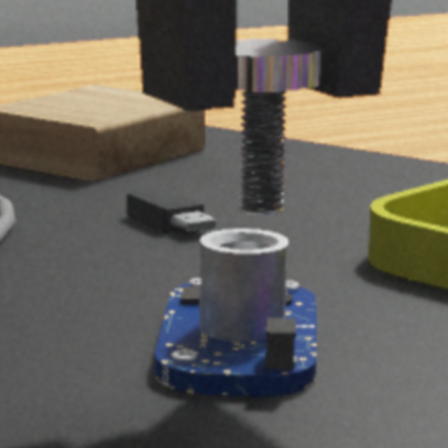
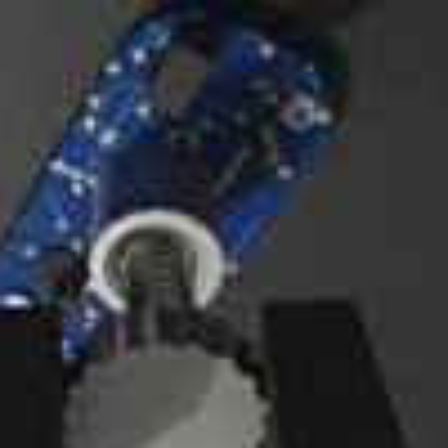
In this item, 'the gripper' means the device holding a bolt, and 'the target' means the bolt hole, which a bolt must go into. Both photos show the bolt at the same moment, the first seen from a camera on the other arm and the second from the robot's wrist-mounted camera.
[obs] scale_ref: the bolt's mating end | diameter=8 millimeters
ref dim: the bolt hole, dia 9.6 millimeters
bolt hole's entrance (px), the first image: (244, 240)
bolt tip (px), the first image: (261, 209)
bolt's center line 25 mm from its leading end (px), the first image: (264, 63)
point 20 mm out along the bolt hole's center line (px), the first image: (247, 129)
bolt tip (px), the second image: (159, 256)
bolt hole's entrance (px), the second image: (156, 268)
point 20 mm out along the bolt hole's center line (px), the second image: (157, 376)
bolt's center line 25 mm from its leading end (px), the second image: (163, 405)
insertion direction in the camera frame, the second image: [0.01, -0.62, 0.79]
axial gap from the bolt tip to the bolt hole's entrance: 7.2 mm
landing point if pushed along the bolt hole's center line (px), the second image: (159, 221)
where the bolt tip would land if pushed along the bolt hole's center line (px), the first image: (259, 250)
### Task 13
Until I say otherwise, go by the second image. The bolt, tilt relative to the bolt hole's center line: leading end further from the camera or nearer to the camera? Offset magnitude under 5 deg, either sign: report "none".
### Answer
none
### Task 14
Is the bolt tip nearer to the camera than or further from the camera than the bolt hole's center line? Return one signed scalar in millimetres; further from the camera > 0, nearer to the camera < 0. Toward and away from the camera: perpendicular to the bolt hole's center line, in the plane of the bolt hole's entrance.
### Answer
-6.4
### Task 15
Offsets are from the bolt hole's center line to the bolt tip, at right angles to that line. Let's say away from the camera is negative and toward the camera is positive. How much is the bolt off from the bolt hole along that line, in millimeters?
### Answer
+6.4 mm
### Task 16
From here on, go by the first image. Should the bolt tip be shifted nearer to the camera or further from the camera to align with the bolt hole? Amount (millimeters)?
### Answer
further, 5.8 mm
